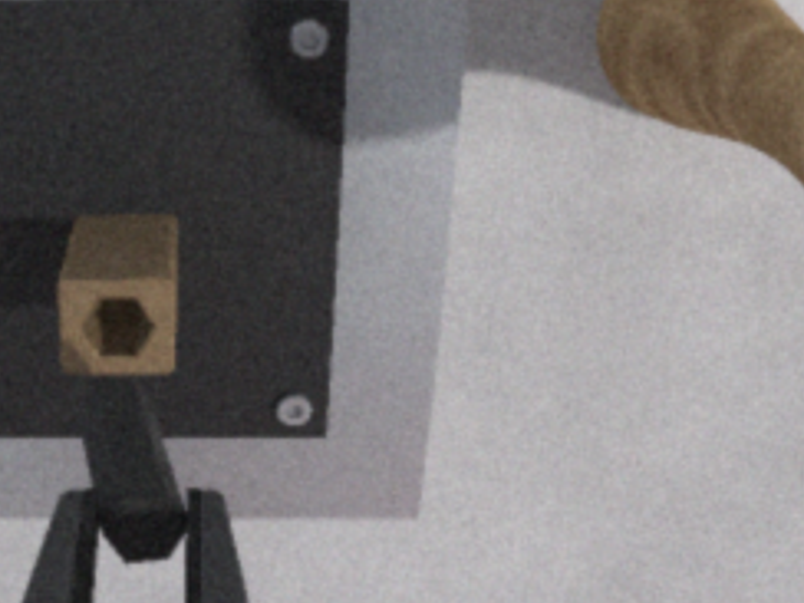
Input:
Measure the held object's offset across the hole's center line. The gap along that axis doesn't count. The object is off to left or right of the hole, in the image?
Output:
Right
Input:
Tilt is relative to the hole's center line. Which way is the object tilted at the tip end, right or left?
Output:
Left
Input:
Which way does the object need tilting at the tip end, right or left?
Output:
Right
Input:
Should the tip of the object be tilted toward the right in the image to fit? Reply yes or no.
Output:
yes
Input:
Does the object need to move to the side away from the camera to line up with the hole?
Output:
No
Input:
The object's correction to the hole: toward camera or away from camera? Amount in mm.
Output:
Toward camera, 5.3 mm.
